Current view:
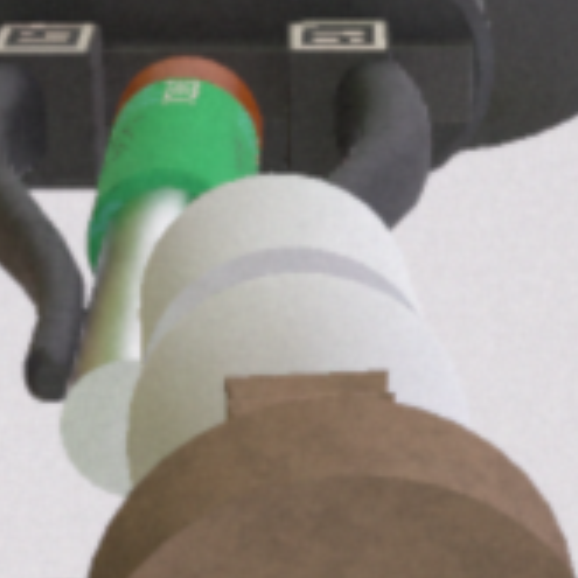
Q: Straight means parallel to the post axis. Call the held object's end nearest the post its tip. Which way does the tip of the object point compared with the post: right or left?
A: Left
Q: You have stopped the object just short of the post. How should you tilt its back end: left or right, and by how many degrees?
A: Left, 4°
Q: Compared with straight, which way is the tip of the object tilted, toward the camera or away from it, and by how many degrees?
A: Away from the camera, 2°
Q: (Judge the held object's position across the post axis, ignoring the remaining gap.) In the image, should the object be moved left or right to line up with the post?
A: Left
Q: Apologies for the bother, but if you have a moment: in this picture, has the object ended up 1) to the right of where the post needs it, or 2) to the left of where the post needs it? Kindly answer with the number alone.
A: 1
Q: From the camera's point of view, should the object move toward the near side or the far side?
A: Toward the far side.
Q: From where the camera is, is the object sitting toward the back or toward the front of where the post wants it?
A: front
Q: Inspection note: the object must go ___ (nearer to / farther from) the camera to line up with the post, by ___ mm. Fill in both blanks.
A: Farther from, 19.0 mm
